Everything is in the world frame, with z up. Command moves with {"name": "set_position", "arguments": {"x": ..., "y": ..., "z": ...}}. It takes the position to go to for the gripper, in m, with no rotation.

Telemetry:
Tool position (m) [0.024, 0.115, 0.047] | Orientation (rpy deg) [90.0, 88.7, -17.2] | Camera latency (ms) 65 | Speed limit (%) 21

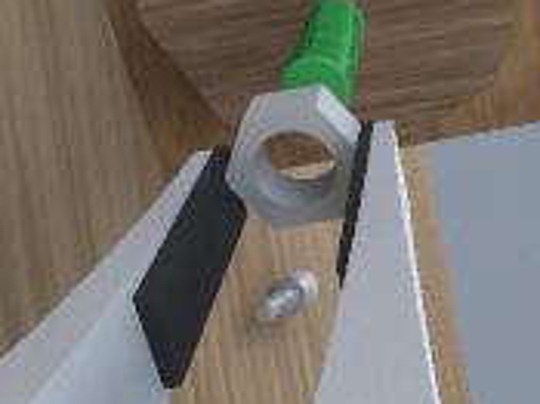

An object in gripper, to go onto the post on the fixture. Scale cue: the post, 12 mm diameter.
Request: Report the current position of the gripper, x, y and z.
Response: [0.024, 0.115, 0.047]
